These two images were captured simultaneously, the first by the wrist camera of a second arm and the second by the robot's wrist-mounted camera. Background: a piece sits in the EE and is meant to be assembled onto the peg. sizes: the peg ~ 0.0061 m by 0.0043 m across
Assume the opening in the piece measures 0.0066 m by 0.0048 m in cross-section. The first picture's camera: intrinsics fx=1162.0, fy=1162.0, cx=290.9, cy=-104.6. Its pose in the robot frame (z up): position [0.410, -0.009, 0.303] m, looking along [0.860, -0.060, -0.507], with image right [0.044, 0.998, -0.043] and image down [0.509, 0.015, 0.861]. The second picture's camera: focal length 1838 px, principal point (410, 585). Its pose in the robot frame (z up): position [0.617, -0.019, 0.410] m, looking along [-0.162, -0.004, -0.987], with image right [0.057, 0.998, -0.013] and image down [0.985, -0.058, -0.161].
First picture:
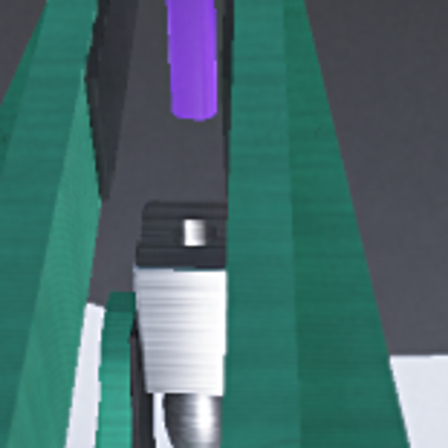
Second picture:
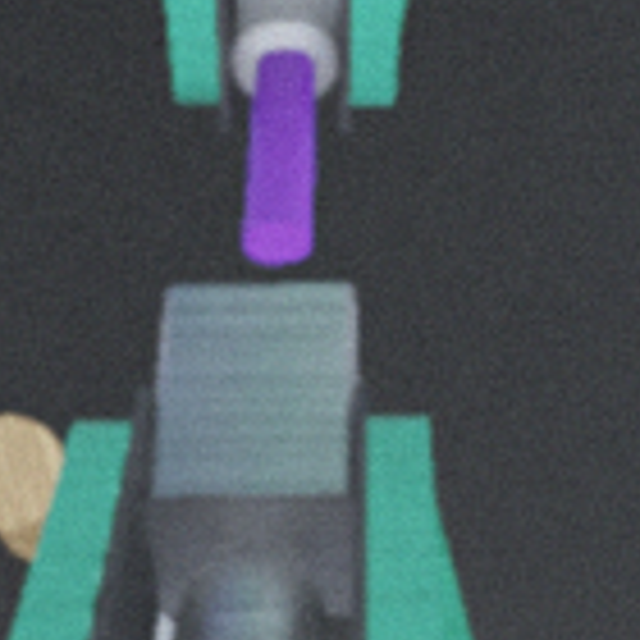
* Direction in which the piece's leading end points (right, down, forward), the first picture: [0.01, -0.89, -0.46]
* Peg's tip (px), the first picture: (194, 109)

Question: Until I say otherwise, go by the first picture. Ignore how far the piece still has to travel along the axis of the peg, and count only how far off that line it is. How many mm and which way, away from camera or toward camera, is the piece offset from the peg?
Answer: 3.6 mm toward the camera.

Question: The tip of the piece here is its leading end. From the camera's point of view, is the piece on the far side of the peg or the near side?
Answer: The near side
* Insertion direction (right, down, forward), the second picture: [-0.02, -0.75, 0.66]
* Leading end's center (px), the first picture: (194, 233)

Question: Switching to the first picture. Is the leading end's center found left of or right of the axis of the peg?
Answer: Left
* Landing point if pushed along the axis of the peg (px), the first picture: (189, 126)

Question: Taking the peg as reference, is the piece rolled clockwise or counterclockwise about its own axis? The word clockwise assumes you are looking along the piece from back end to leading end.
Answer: Clockwise

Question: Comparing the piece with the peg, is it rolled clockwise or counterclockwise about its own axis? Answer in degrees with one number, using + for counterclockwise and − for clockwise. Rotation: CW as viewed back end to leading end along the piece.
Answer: -3
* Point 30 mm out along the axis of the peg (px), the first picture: (201, 274)
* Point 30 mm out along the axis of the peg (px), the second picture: (267, 474)
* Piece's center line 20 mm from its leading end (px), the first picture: (198, 336)
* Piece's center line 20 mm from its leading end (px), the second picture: (256, 519)
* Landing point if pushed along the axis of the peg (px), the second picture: (271, 210)
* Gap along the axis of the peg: 18.5 mm
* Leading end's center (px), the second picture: (265, 346)
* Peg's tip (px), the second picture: (277, 243)

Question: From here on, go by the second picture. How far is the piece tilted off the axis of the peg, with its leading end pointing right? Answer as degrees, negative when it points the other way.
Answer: 0

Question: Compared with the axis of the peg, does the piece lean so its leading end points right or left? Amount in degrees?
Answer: 0°
